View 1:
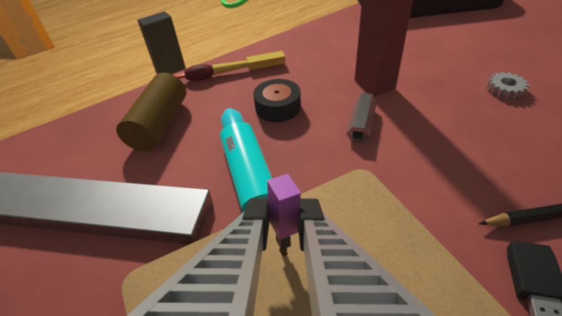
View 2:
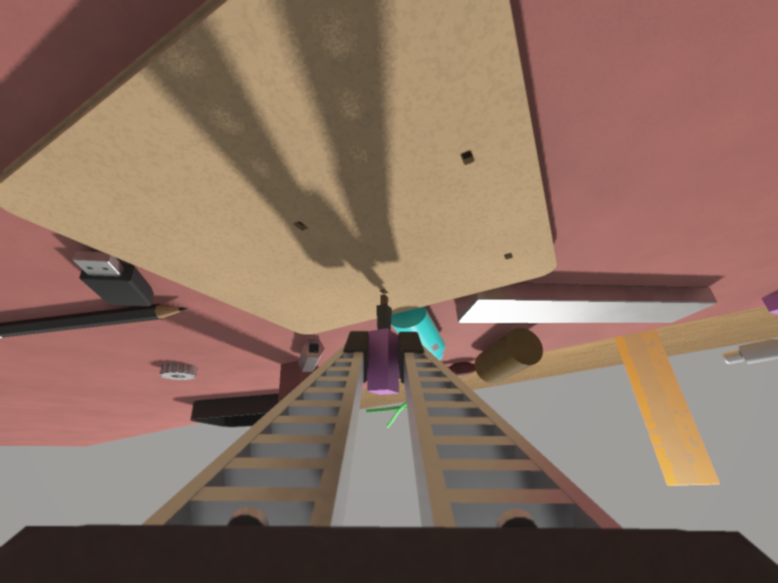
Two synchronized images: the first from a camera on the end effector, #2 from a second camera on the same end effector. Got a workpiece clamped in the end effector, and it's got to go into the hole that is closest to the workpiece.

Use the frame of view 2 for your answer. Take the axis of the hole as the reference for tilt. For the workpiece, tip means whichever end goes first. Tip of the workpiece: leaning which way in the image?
Right
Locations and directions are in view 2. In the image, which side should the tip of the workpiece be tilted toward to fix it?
Left
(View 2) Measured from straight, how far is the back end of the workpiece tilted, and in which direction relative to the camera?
3°, away from the camera
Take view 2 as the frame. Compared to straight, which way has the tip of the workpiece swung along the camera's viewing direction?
Toward the camera
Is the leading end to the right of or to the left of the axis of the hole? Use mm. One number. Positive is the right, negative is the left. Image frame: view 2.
0.0
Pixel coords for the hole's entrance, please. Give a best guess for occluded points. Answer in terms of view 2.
[384, 291]
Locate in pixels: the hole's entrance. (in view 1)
[283, 251]
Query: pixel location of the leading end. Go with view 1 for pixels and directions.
[283, 249]
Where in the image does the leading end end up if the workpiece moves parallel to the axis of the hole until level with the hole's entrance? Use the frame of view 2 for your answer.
[384, 291]
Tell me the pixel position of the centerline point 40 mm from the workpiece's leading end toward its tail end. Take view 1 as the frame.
[283, 194]
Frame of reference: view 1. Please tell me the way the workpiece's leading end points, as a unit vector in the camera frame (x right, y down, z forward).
[-0.01, 0.74, 0.67]
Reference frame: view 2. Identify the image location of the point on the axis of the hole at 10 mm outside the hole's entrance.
[385, 310]
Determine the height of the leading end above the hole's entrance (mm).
2.3 mm
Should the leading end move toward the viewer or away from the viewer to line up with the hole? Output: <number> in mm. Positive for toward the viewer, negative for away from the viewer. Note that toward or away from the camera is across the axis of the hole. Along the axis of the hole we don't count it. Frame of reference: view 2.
0.0
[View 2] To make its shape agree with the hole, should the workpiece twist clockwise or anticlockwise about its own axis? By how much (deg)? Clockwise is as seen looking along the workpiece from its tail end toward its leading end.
Hard to tell from this view: probably between 7° clockwise and 23° anticlockwise. A closer look or another angle would help.
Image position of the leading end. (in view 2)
[384, 296]
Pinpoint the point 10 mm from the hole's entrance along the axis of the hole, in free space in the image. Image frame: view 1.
[282, 240]
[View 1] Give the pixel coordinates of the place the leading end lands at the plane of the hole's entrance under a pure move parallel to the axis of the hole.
[283, 251]
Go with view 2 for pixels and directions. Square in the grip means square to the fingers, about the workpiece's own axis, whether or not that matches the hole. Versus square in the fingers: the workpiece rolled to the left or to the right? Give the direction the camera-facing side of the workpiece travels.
left
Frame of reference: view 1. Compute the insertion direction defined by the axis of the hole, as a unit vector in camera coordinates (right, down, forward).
[0.06, 0.70, 0.71]
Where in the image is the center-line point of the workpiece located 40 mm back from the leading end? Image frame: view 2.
[383, 381]
